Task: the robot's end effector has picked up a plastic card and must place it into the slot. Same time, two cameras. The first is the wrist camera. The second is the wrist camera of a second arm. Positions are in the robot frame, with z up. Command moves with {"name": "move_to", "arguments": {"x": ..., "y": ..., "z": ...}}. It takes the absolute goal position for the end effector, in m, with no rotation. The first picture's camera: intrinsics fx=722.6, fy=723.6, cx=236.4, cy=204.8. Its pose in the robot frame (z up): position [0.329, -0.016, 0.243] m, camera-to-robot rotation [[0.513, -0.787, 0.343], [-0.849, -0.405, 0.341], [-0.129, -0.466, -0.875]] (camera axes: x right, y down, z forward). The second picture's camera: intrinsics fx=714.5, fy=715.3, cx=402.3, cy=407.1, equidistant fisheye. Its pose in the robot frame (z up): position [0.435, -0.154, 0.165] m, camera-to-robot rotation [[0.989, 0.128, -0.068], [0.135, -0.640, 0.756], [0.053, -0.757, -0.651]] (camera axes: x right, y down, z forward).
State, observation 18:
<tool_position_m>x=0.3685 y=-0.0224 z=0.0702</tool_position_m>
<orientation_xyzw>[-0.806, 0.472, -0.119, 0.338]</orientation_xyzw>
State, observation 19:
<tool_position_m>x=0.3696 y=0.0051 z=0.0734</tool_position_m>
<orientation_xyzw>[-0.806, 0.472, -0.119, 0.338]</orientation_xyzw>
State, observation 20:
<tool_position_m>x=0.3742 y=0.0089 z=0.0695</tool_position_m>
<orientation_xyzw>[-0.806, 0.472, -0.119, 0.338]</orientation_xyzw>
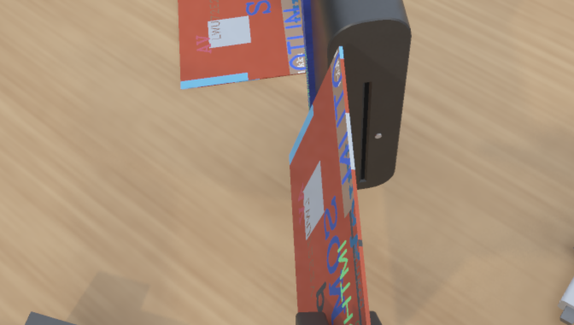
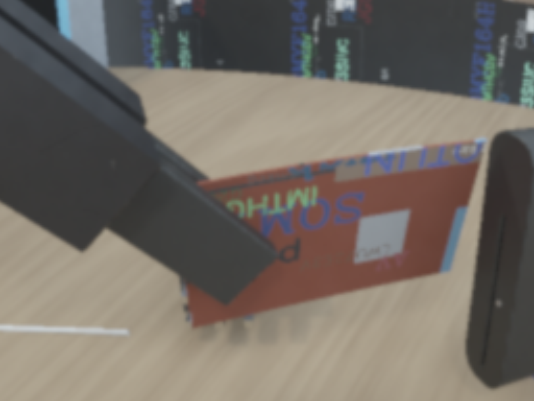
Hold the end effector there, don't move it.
{"name": "move_to", "arguments": {"x": 0.3742, "y": 0.0089, "z": 0.0695}}
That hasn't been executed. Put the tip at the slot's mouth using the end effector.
{"name": "move_to", "arguments": {"x": 0.3848, "y": -0.0027, "z": 0.0469}}
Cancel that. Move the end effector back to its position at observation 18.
{"name": "move_to", "arguments": {"x": 0.3685, "y": -0.0224, "z": 0.0702}}
